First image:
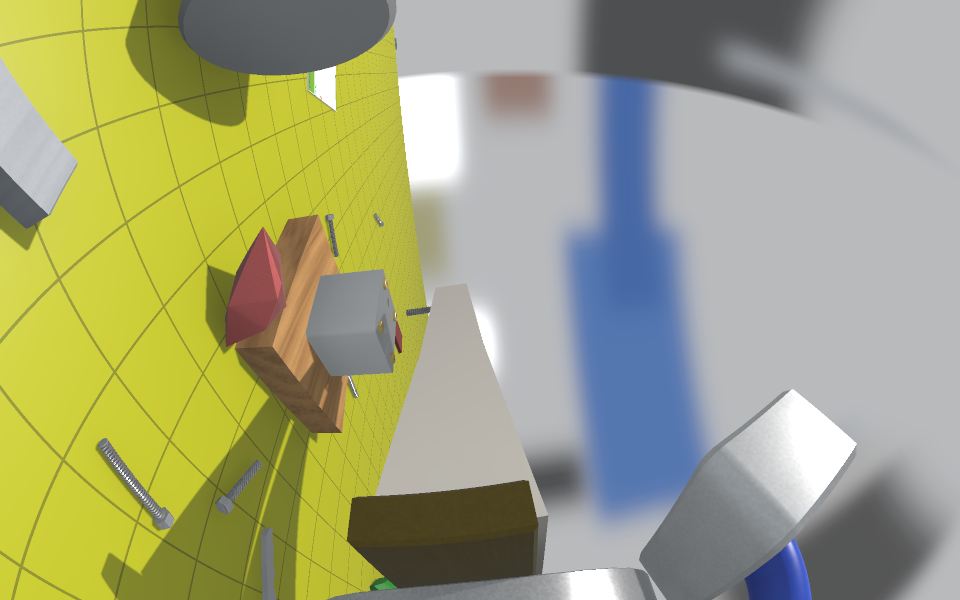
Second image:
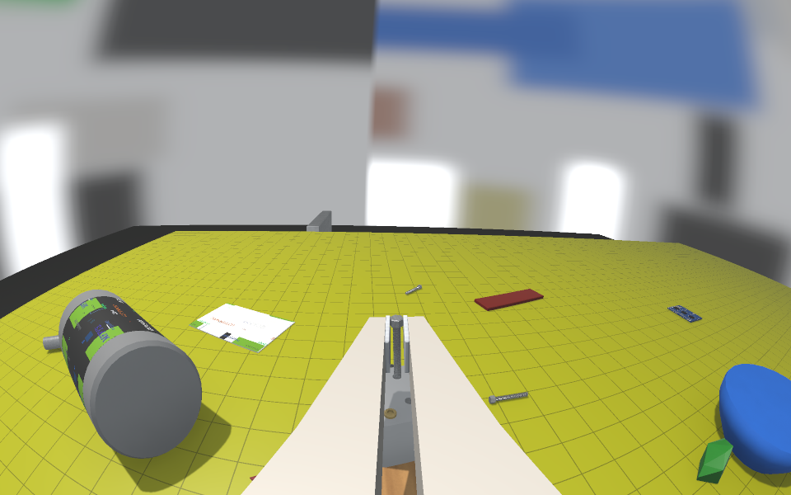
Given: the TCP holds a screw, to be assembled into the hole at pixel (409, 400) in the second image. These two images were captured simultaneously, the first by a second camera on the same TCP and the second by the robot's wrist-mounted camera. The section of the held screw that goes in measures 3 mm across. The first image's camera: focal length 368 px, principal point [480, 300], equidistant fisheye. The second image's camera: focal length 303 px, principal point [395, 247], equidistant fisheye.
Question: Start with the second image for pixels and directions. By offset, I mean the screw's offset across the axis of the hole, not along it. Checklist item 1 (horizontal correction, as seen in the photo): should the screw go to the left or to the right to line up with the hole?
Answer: Right

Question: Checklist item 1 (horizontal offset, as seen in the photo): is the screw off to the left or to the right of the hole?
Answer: Left

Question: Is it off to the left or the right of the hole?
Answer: left

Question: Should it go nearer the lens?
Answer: Yes

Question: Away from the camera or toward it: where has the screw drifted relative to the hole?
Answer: Away from it

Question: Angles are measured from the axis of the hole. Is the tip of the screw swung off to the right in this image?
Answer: Yes.

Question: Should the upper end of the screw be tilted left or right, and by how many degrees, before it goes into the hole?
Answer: Right, 3 degrees
